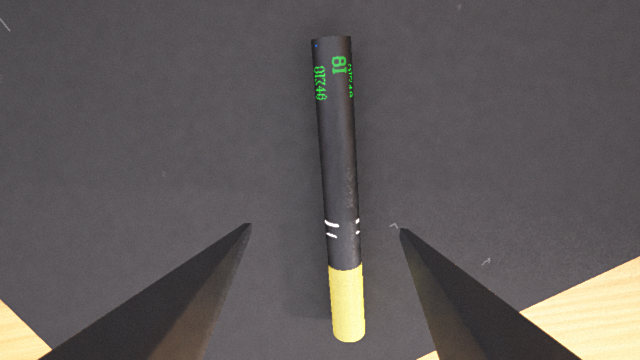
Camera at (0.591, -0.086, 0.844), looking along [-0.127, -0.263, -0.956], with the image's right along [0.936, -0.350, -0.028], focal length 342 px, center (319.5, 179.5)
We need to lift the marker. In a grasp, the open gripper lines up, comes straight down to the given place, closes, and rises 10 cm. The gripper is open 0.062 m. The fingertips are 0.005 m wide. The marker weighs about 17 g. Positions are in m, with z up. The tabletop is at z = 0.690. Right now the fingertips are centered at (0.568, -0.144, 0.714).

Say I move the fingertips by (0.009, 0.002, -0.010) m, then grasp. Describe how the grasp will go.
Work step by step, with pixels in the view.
Open fingertips: (271, 207) and (412, 212)
Their height above the table: 0.014 m
Way in: clear.
The fingers overlap it by 0.002 m from their tips.
They meet a corner or a slope.
That's too steep for friction to hold.
Answer: It slips out of the fingers as they lift.
